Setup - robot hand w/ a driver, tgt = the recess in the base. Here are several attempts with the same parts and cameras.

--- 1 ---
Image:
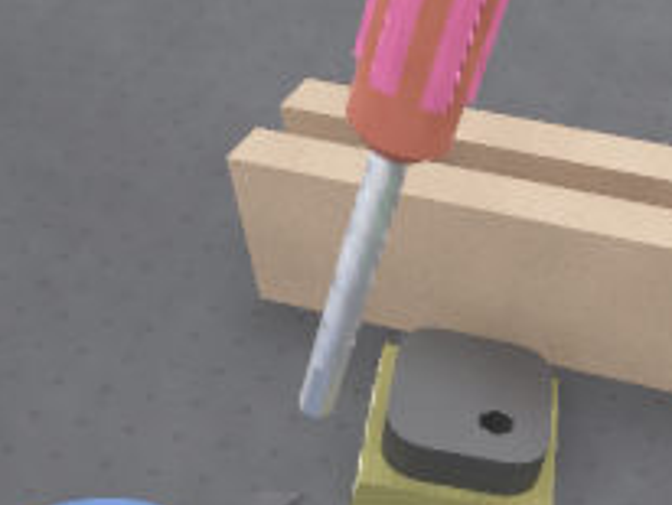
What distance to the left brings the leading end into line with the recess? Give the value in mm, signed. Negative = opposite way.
-27.6

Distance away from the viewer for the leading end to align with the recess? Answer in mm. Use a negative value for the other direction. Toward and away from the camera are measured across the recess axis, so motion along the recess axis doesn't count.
5.7

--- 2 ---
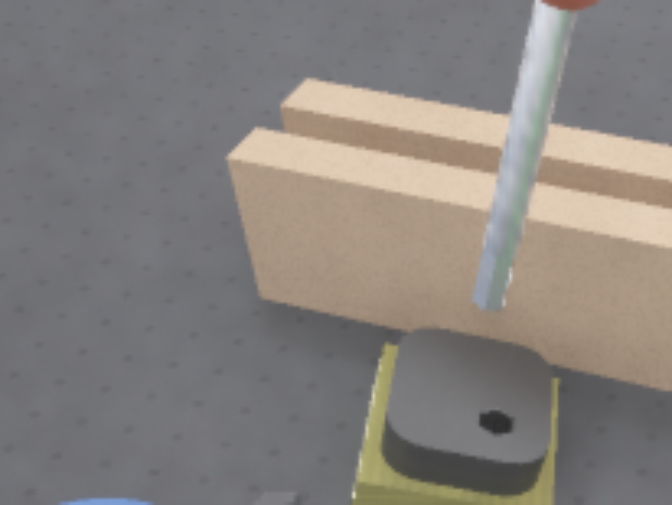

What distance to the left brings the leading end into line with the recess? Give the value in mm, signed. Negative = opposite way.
-5.6

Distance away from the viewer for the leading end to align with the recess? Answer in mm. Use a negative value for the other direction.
-2.1

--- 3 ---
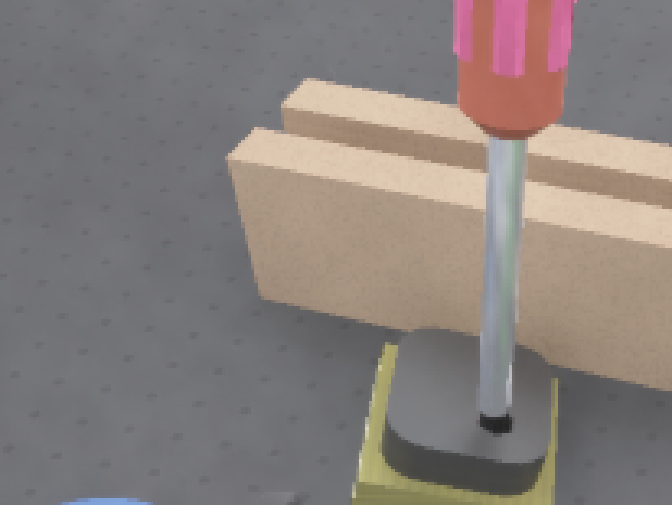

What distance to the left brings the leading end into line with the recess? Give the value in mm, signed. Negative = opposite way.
-0.9

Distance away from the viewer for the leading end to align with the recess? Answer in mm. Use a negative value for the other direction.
1.4

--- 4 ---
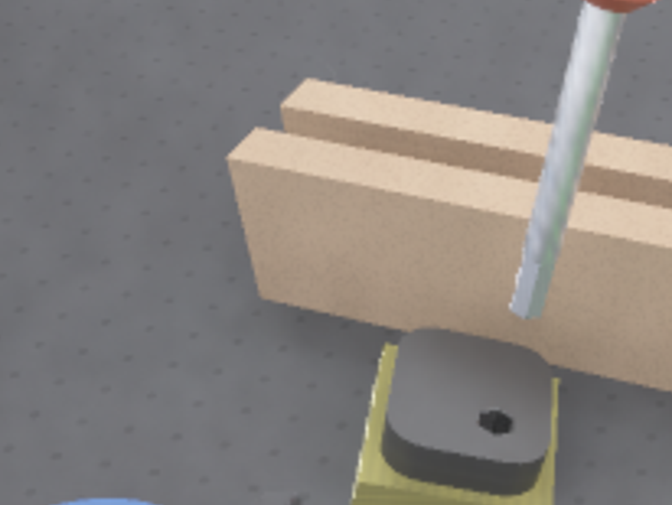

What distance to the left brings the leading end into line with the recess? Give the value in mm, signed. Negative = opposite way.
0.0

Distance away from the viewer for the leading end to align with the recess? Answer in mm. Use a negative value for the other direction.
0.0

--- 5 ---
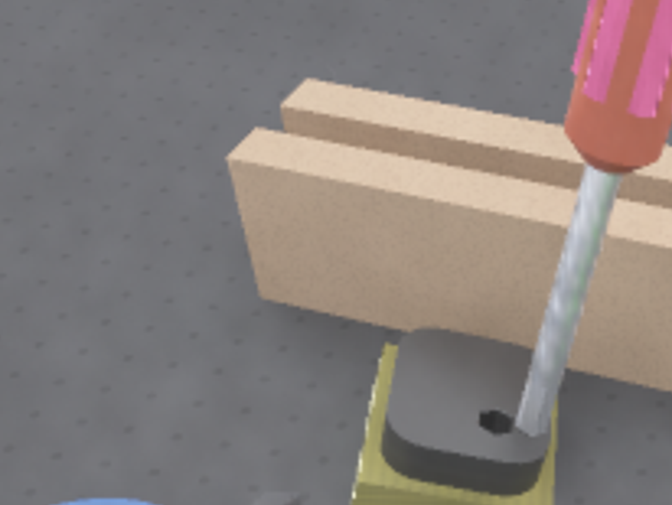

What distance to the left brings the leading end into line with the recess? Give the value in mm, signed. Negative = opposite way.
5.4

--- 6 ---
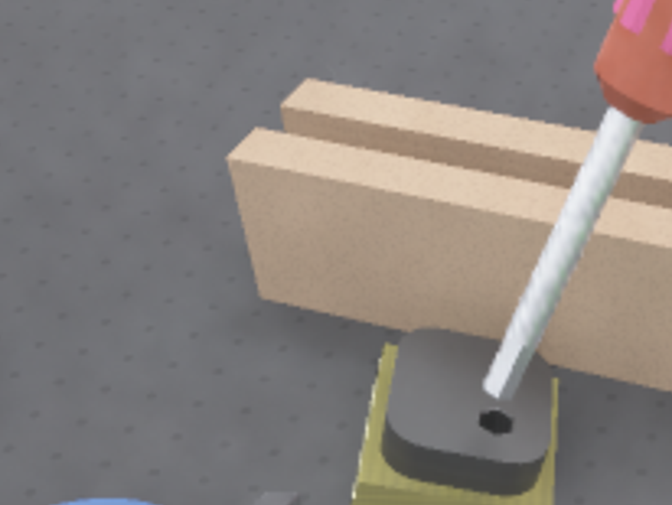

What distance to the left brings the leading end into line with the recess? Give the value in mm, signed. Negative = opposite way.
-1.1

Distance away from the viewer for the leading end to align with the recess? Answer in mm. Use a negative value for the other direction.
1.1

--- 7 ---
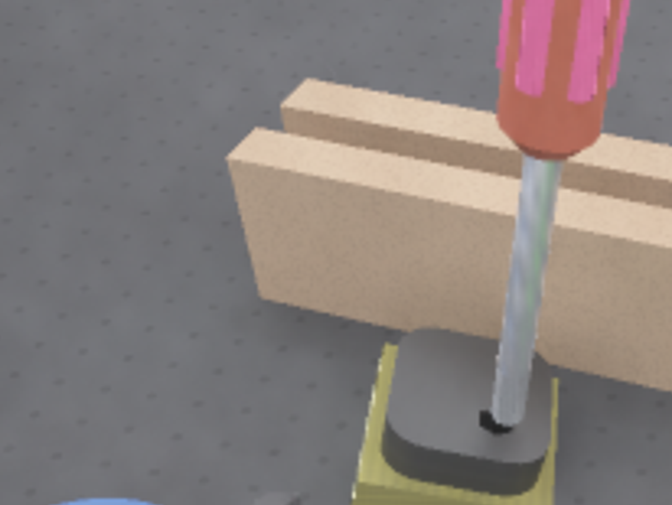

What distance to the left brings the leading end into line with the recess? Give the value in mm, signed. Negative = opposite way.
1.4

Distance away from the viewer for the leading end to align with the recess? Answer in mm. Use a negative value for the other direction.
0.4

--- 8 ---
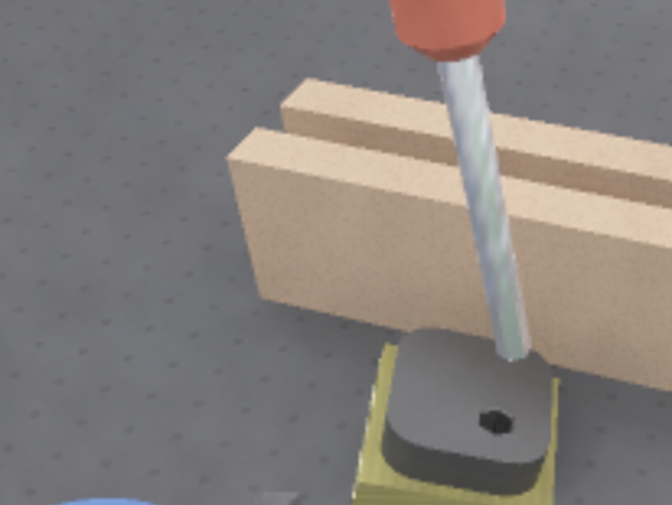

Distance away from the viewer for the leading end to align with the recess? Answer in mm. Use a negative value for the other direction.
-0.1
